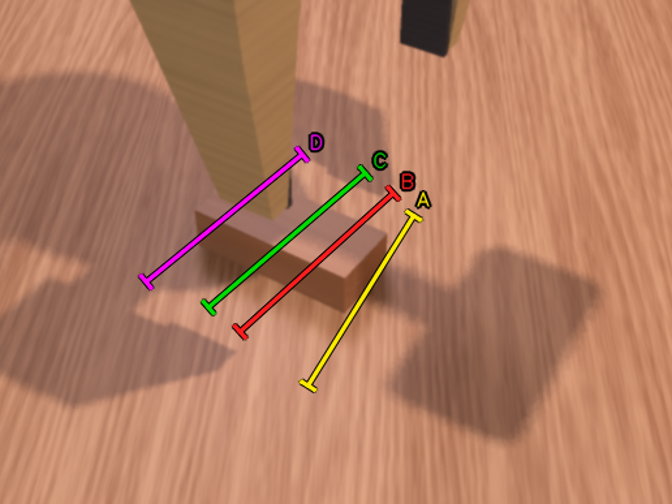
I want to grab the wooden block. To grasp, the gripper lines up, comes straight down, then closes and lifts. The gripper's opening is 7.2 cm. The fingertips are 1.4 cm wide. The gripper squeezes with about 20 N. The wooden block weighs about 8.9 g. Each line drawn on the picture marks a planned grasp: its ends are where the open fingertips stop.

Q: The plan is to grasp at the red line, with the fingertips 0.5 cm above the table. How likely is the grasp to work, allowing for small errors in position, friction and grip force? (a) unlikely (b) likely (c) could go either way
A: b
